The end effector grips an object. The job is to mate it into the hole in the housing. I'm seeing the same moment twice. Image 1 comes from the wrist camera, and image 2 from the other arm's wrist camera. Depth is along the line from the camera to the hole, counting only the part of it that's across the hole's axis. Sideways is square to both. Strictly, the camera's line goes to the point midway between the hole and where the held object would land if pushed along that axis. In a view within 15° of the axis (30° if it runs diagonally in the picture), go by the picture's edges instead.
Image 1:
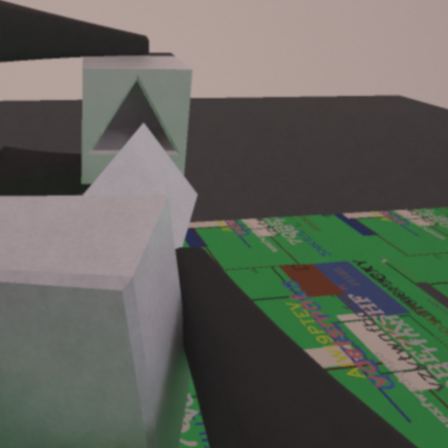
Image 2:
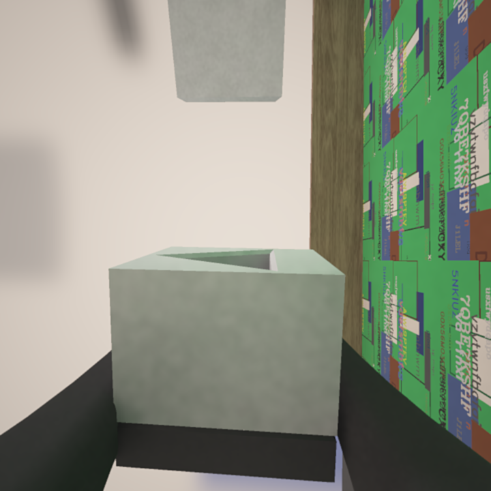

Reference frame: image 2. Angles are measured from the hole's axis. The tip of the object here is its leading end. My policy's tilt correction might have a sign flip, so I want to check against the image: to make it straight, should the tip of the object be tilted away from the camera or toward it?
The tip should be tilted toward the camera.

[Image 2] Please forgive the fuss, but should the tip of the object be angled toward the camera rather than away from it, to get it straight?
Yes

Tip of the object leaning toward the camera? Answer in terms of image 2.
No

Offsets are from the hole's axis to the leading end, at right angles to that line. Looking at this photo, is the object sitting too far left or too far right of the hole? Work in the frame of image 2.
It's sitting too far right.

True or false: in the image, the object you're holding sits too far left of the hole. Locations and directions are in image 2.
False

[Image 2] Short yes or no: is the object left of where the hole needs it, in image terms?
No

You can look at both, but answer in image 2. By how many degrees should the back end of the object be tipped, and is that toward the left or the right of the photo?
2°, toward the right.
